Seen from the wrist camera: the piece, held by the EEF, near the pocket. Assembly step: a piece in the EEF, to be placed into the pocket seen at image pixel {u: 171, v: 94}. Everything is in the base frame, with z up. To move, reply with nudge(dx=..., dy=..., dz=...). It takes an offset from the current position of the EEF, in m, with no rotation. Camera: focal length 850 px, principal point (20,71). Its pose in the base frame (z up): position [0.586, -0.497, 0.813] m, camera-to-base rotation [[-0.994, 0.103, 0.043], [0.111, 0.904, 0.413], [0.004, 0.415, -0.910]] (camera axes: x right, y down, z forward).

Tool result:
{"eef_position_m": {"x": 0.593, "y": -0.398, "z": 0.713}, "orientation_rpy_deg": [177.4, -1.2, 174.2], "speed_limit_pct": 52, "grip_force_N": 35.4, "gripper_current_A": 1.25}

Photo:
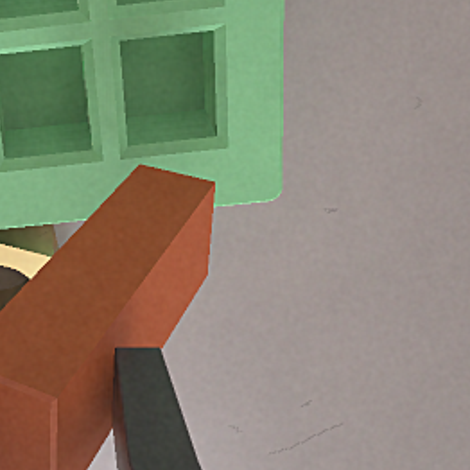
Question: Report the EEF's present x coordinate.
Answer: 0.593

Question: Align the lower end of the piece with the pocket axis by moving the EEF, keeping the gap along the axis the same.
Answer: nudge(dx=-0.002, dy=-0.022, dz=0.000)

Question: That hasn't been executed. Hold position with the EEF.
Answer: nudge(dx=0.000, dy=0.000, dz=0.000)
